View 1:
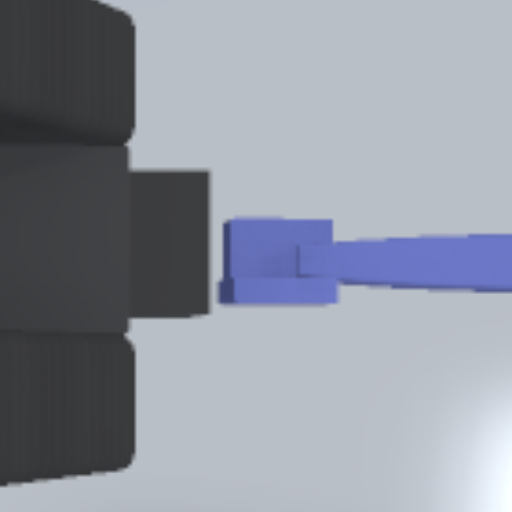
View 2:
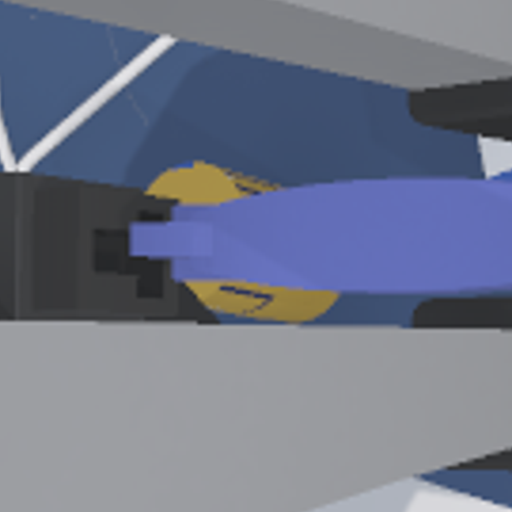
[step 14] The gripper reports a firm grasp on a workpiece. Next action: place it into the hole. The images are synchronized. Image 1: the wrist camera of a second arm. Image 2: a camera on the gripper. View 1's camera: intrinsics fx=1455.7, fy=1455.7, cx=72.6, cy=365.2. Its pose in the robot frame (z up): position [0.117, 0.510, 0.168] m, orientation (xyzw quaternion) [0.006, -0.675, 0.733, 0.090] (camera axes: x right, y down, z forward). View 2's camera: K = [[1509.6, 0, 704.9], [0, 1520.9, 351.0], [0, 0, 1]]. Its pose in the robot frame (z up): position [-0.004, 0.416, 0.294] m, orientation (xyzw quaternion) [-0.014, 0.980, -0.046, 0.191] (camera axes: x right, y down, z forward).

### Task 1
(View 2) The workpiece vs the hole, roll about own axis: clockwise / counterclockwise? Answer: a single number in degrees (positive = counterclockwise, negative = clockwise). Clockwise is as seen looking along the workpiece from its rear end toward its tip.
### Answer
1
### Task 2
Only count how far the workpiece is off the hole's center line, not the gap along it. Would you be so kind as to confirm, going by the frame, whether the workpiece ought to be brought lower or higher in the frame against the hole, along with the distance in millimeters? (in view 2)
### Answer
Lower, 0.8 mm
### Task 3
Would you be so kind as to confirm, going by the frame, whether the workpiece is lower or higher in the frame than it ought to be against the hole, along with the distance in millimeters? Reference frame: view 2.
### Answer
Higher, 0.8 mm
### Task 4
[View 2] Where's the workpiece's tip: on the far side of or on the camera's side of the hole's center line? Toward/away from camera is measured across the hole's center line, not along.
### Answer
far side
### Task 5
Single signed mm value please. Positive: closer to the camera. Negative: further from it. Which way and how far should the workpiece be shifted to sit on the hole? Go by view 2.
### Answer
1.1
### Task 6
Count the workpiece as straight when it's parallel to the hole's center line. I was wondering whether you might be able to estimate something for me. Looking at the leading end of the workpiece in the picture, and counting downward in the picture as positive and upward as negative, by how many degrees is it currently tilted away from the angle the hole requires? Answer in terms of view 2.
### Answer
-2°
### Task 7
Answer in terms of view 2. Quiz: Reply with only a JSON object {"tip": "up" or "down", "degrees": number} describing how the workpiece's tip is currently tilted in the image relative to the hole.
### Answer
{"tip": "up", "degrees": 2}
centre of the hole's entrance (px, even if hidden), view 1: [194, 248]
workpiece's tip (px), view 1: [226, 261]
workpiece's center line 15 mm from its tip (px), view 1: [408, 263]
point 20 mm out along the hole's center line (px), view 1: [436, 250]
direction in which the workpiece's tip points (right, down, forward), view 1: [-1.00, 0.00, -0.10]
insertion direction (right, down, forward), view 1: [-0.99, 0.00, -0.12]
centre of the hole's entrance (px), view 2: [130, 252]
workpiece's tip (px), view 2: [160, 242]
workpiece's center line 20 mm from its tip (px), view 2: [323, 238]
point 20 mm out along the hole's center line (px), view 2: [290, 244]
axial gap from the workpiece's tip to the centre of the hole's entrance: 2.8 mm
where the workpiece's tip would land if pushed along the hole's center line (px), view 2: [139, 243]
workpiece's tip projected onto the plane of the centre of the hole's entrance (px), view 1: [192, 261]
